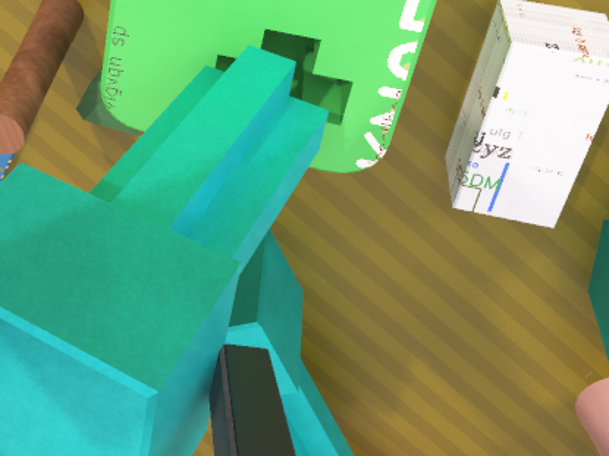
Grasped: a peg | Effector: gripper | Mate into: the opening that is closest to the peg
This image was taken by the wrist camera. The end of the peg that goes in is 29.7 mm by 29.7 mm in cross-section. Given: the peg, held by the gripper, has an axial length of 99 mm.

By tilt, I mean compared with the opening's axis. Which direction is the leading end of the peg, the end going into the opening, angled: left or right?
right
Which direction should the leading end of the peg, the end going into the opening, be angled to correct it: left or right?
left
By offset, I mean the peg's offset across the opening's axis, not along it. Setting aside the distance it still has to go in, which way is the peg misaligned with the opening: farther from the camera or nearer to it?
Farther
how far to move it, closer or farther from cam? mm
closer, 0.7 mm
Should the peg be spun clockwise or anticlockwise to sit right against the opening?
clockwise
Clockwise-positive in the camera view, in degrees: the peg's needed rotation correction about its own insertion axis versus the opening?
2°
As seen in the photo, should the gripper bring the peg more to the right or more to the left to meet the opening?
It should bring it more to the right.
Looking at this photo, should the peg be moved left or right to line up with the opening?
It should be moved right.
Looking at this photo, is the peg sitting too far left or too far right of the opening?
It's sitting too far left.
